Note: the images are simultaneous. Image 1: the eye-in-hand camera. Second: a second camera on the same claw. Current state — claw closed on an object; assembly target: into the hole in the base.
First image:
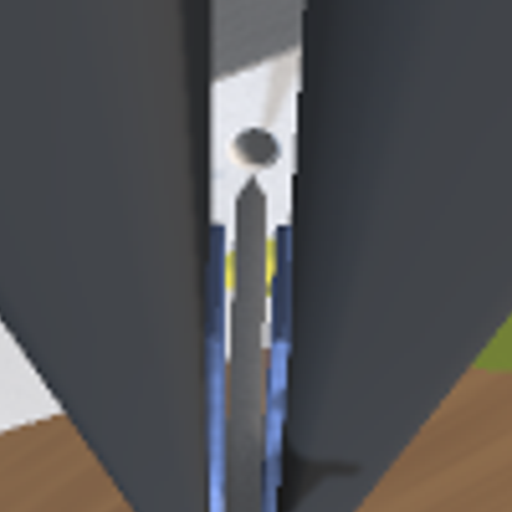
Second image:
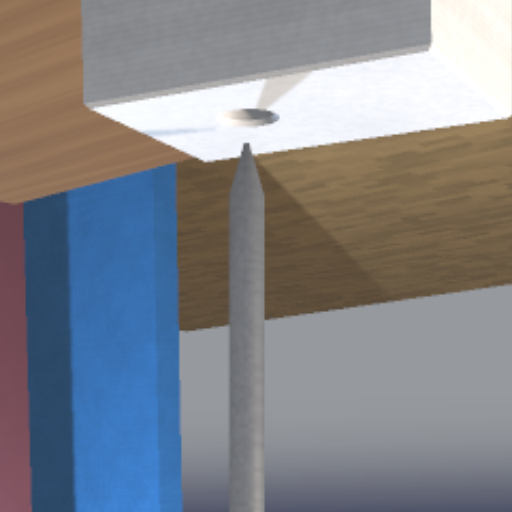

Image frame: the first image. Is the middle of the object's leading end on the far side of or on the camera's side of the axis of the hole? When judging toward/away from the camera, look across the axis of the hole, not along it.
far side

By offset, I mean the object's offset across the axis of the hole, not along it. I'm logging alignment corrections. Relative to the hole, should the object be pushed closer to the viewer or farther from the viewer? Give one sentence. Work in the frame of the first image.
It should be pushed closer to the viewer.

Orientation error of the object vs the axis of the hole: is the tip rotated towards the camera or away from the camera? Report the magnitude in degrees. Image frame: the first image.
5 degrees away
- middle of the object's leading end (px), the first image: [252, 177]
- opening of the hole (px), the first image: [254, 149]
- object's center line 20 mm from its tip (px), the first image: [248, 299]
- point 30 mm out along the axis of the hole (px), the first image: [253, 364]
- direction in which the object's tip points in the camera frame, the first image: [0.00, -0.68, 0.73]
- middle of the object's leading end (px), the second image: [246, 143]
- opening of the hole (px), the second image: [247, 118]
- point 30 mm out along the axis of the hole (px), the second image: [253, 491]
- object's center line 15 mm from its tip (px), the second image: [246, 325]
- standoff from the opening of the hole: 1.4 mm
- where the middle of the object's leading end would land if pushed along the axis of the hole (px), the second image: [246, 126]
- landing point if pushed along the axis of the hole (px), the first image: [252, 168]
